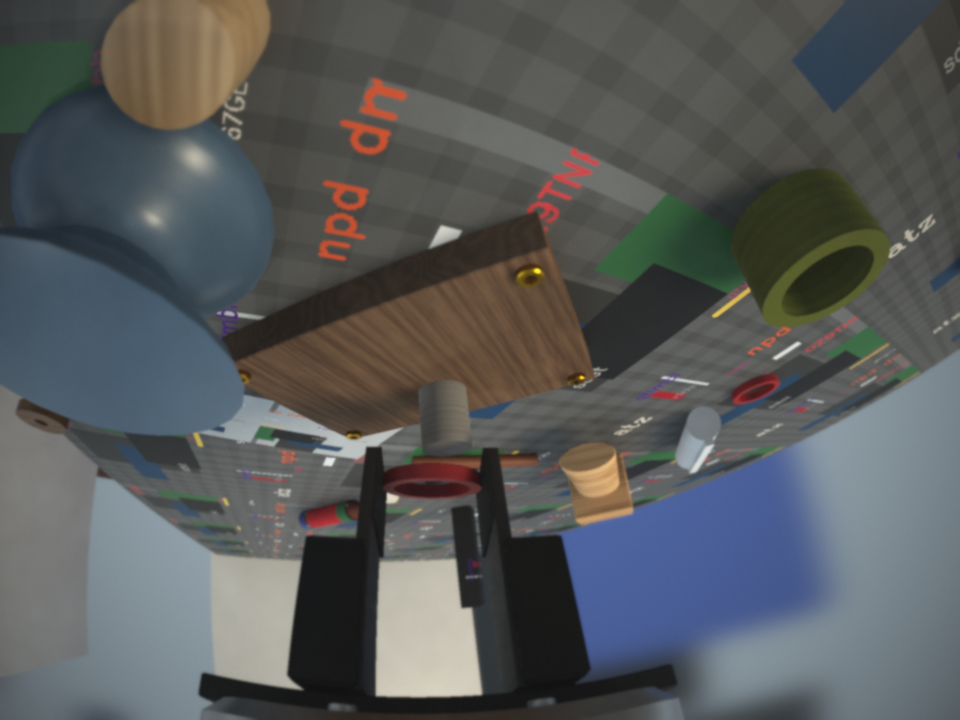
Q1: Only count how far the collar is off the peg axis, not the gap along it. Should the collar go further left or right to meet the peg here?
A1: right

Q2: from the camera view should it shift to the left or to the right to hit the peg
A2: to the right

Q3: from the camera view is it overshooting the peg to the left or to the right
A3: to the left

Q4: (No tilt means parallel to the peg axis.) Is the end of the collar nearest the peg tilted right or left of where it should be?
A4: right

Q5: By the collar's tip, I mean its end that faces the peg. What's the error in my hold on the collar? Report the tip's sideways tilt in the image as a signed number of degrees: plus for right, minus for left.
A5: 4°
